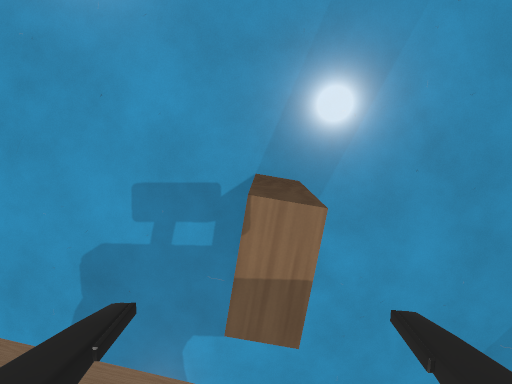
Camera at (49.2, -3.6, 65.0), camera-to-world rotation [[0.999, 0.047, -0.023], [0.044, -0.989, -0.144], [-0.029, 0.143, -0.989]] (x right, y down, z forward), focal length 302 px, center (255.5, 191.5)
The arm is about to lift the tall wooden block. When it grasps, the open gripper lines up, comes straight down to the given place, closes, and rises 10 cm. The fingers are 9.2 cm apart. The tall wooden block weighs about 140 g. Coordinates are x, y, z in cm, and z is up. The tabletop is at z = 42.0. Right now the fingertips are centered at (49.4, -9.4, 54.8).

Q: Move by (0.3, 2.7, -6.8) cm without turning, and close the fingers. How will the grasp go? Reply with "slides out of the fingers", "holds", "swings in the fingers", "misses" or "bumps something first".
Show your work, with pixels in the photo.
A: Open fingertips: (191, 202) and (352, 205)
Their height above the table: 6.0 cm
Way in: clear.
The fingers overlap it by 4.7 cm from their tips.
Width at the pads: 3.3 cm
Once gripped, the pads press on it about 5° from head-on.
Weight: about 140 g
Center of mass: (271, 238), 2.3 cm horizontally from the middle of where it's gripped
The pads can hold that.
Answer: holds

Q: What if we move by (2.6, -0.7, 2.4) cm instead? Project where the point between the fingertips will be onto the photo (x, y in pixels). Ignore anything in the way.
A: (351, 382)

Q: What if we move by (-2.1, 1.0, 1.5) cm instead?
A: (196, 304)

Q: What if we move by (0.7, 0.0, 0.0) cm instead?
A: (282, 312)

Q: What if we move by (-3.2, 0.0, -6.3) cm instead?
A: (207, 249)
